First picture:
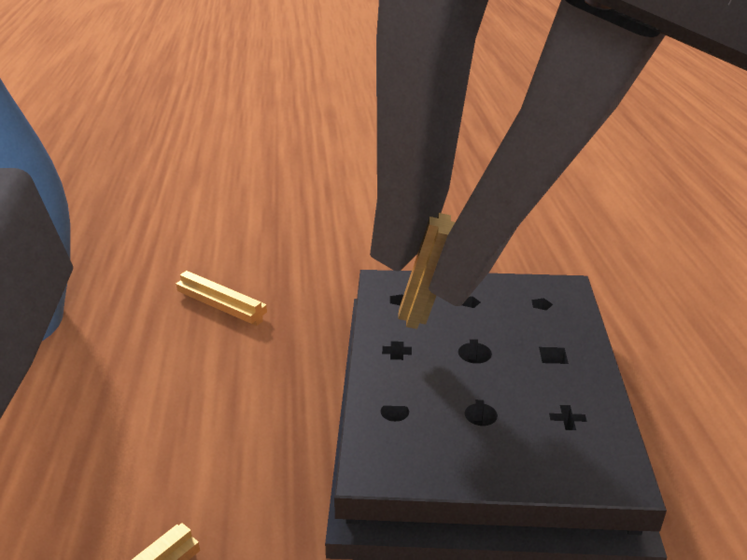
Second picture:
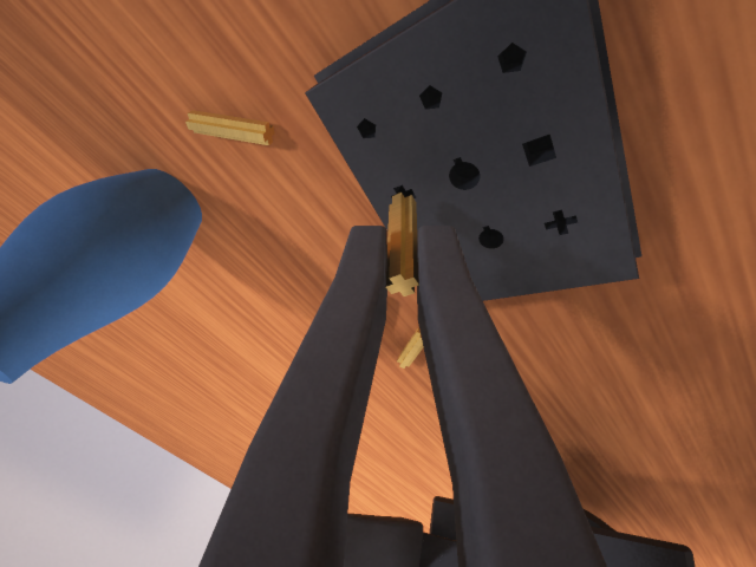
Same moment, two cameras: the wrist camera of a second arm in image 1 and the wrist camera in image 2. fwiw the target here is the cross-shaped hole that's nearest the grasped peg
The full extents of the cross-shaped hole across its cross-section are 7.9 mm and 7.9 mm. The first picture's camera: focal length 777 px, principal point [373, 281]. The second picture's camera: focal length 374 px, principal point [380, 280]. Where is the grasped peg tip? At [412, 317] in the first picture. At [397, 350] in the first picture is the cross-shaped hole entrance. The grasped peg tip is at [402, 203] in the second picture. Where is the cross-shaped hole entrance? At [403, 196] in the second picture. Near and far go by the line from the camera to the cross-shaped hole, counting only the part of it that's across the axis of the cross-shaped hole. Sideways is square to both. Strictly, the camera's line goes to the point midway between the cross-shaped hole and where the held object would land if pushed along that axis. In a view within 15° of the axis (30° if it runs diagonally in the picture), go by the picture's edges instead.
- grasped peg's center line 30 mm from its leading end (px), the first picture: [442, 231]
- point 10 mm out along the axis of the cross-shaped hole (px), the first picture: [397, 320]
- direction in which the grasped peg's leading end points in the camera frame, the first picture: [-0.20, 0.70, 0.68]
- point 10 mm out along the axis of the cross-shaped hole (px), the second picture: [394, 214]
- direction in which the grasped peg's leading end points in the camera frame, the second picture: [0.04, -0.74, 0.68]
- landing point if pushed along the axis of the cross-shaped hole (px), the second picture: [410, 187]
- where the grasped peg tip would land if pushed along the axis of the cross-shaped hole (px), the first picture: [411, 345]

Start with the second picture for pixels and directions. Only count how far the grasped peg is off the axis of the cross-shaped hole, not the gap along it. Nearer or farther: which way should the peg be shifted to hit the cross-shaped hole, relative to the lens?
Farther

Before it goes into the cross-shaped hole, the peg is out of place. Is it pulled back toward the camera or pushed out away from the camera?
Pulled back

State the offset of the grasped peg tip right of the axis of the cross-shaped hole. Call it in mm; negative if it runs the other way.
1

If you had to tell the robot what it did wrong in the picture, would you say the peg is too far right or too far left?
I'd say it's too far right.

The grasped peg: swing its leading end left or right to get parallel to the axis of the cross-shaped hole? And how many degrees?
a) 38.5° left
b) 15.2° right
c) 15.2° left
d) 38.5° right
b

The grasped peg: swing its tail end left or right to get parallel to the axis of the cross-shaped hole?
left

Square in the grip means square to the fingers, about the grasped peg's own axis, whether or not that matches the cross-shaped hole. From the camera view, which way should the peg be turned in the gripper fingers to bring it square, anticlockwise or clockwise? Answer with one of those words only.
clockwise

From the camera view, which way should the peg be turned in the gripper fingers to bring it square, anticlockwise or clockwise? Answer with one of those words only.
clockwise
